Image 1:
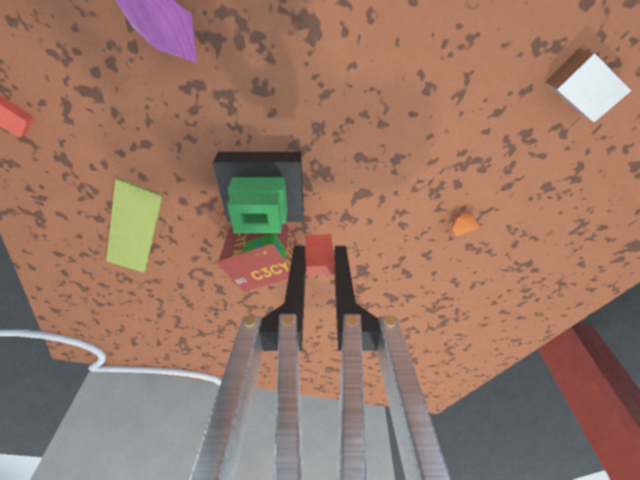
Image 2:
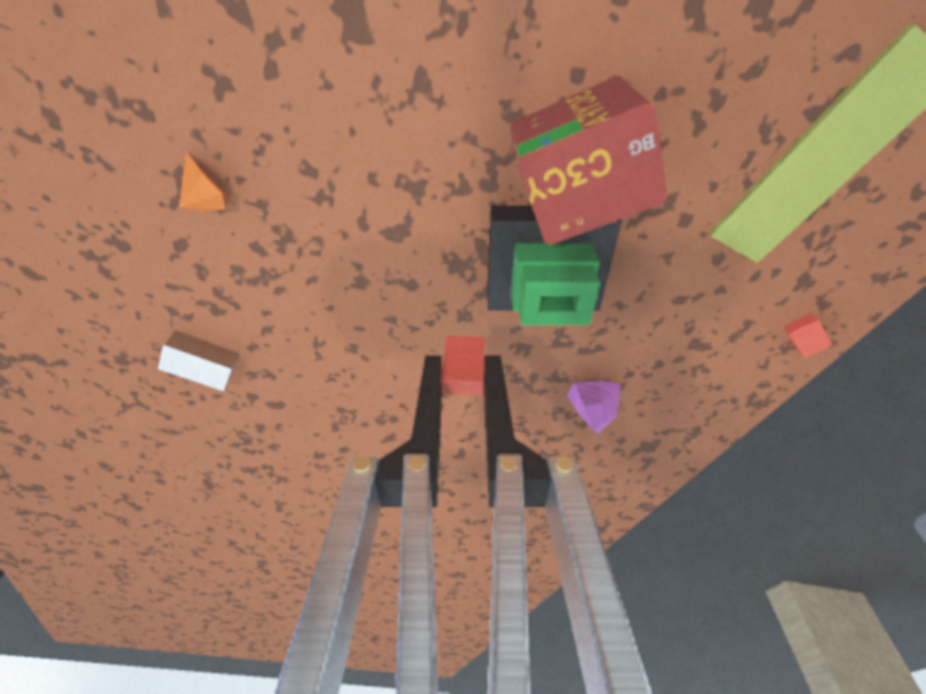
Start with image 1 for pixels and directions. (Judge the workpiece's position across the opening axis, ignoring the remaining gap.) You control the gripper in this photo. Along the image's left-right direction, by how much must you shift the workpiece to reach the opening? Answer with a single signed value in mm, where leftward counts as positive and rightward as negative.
+37.5 mm
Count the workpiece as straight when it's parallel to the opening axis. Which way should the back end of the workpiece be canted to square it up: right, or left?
It should be canted left.
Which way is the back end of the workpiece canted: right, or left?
It's canted right.
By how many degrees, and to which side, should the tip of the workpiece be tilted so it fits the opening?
3° to the right
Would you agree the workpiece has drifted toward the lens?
Yes
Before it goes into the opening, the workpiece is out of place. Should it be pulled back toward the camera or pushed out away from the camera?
Pushed out
